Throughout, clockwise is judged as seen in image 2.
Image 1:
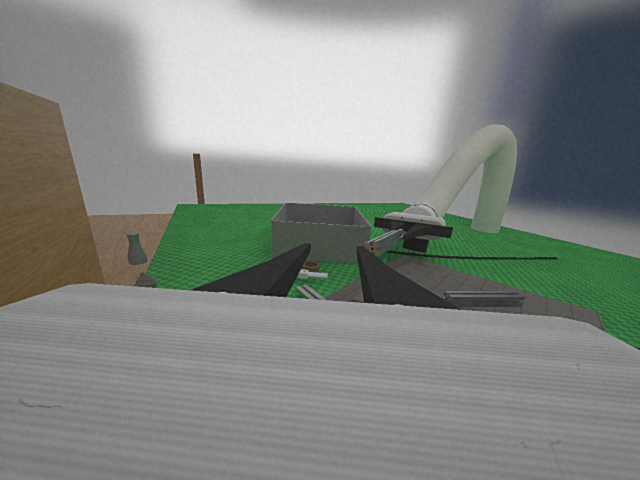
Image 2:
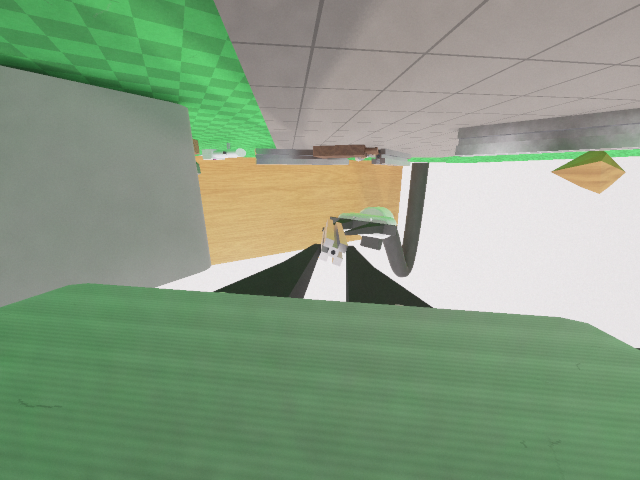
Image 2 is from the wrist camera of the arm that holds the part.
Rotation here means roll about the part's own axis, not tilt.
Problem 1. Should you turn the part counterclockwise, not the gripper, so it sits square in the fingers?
yes

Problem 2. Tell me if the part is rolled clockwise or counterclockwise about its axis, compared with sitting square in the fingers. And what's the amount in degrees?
18° clockwise
